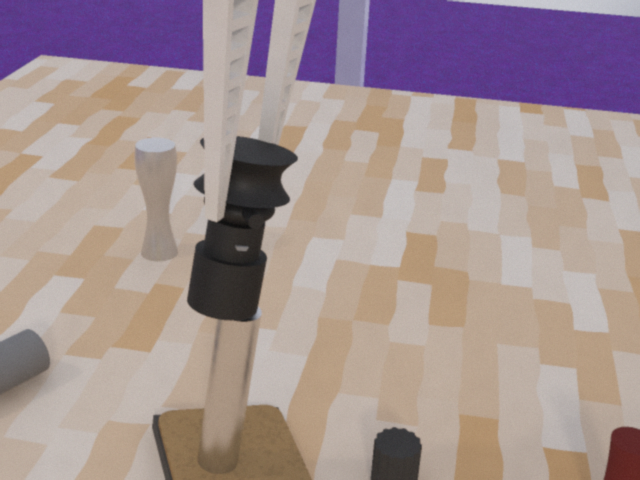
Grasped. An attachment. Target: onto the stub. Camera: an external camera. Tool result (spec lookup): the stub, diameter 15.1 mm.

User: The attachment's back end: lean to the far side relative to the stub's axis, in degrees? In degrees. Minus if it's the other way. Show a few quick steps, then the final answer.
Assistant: If it were straight, the attachment would be seen about 60° from end-on
It's seen about 66° from end-on
Its back end leans 66 - 60 = 6° to the far side, so its leading end points to the near side
Final answer: +6
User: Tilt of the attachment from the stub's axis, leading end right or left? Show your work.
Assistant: Leading end at [222, 305]
50 mm back along its center line: [246, 165]
If it were straight, that would be at [240, 169]
The difference has a component of 4.9 px right
At about 3.14 px/mm, that's 4.9 / 3.14 = 1.6 mm
Its back end leans asin(1.6 / 50) = 2° that way, so its leading end points left
Final answer: left
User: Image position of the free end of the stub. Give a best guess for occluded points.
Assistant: [239, 310]
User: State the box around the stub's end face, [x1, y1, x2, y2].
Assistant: [218, 299, 261, 321]
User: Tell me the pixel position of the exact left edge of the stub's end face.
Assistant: [218, 307]
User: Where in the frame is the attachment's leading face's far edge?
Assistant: [224, 291]
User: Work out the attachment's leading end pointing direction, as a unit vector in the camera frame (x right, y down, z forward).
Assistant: [-0.19, 0.92, 0.33]
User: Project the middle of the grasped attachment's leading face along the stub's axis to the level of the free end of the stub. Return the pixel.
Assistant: [221, 308]
